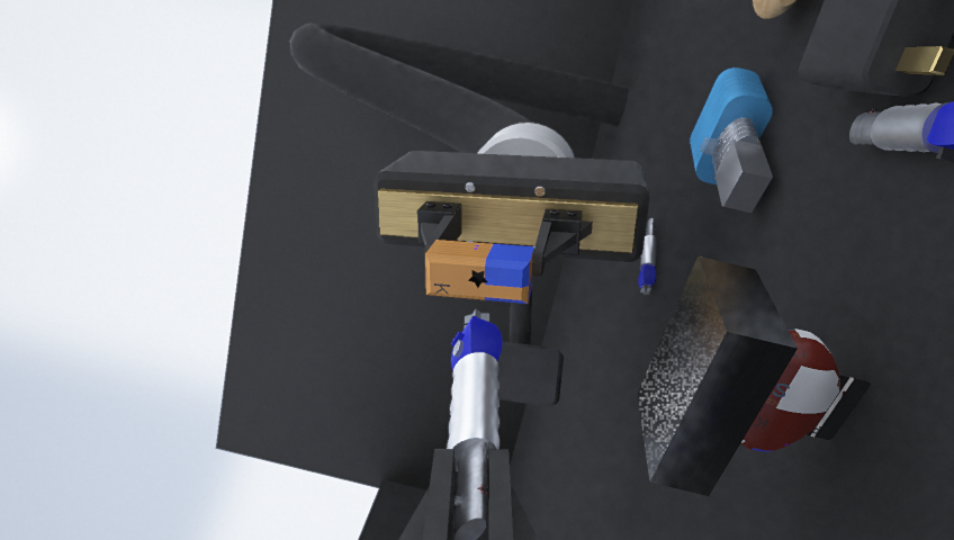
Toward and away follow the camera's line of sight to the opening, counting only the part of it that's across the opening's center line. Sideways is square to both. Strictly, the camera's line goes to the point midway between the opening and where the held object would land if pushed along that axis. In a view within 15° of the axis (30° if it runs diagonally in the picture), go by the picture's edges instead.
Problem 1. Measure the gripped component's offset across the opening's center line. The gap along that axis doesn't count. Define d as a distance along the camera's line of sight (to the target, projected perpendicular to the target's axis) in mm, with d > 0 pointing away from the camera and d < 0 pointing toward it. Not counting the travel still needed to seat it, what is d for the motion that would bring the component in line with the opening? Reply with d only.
22

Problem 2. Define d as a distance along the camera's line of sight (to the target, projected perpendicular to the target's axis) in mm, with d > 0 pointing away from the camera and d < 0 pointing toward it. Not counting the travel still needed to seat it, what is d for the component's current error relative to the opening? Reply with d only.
-22

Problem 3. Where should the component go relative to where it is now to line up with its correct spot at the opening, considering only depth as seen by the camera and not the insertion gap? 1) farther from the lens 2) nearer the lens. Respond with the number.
1

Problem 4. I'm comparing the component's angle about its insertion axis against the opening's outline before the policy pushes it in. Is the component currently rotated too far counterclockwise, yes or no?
No.

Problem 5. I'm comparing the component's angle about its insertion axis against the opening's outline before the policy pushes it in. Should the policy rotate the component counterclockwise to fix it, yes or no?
Yes.

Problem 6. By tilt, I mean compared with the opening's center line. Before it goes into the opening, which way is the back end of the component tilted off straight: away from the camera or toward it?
The back end is tilted 8° away from the camera.

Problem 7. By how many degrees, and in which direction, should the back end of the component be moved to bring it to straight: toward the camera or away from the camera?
8°, toward the camera

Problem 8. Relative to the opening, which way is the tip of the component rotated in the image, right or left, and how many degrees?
Left, 13 degrees

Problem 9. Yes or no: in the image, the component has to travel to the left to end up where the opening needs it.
Yes
